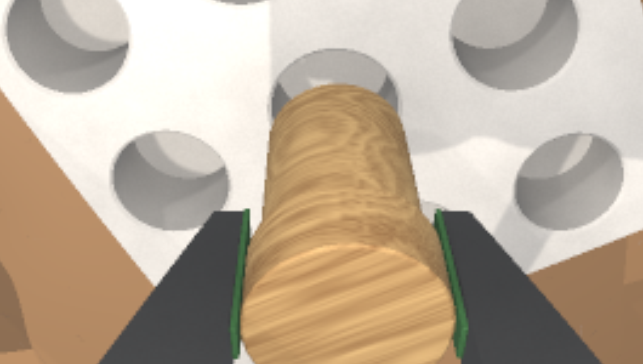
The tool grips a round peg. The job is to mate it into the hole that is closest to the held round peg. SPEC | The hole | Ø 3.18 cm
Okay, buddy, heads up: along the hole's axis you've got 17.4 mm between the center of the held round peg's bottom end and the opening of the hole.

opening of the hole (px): (335, 110)
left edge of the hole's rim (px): (271, 114)
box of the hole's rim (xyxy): [271, 52, 398, 164]
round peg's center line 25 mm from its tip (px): (341, 207)
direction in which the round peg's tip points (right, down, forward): [0.00, -0.62, 0.79]
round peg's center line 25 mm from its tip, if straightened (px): (341, 207)
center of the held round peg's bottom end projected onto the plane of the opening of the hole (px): (335, 110)
